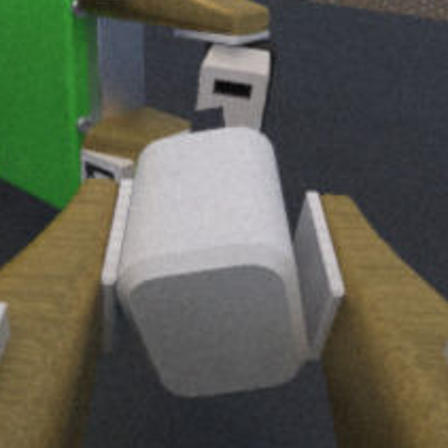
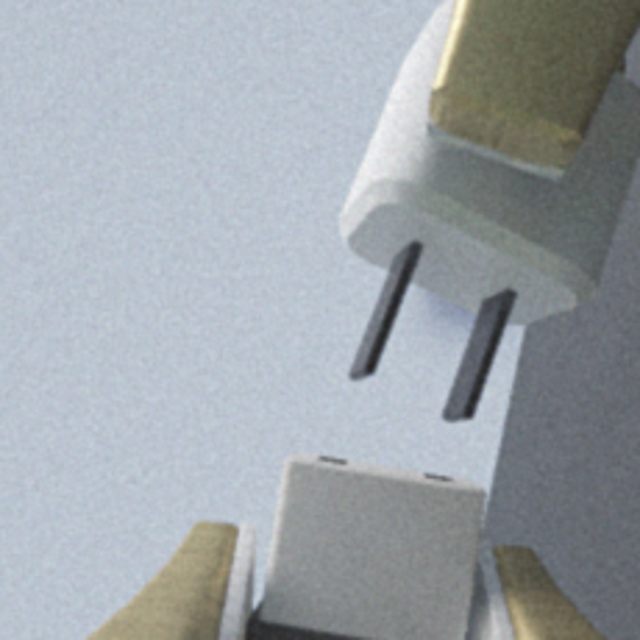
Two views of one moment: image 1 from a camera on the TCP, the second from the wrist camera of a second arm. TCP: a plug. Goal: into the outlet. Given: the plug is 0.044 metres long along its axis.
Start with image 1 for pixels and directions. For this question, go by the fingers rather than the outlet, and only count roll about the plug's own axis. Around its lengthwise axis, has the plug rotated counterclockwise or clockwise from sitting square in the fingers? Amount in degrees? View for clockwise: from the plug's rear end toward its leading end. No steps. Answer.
17° counterclockwise
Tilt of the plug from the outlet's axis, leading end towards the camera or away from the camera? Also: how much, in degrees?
10° towards
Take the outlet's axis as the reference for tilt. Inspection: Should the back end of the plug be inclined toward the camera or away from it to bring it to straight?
The back end should be inclined 10° toward the camera.
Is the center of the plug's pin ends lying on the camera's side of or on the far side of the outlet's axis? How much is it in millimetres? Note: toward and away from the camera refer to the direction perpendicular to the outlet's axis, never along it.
2 mm to the far side
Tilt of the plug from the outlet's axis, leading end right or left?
Left
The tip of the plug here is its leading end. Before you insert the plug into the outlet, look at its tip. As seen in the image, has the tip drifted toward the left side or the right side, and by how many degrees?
The left side, 10 degrees
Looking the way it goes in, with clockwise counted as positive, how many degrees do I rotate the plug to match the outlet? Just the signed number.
+17
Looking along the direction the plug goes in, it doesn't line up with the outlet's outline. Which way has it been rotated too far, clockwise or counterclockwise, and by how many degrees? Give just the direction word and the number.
counterclockwise 17
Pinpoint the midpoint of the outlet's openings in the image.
[228, 116]
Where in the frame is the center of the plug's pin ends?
[213, 136]
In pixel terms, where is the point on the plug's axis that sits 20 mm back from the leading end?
[215, 207]
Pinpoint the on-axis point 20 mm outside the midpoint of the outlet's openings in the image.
[218, 157]
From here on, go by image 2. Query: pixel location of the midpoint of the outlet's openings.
[385, 468]
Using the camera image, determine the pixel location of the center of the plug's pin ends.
[408, 400]
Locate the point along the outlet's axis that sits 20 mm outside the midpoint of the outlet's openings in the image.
[412, 303]
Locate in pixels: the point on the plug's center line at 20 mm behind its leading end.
[464, 248]
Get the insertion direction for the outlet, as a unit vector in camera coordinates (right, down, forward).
[-0.16, 0.99, -0.03]
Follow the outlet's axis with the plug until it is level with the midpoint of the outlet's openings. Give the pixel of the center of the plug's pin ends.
[397, 471]
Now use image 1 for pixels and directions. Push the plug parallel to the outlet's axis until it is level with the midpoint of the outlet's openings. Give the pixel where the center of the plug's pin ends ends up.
[218, 120]
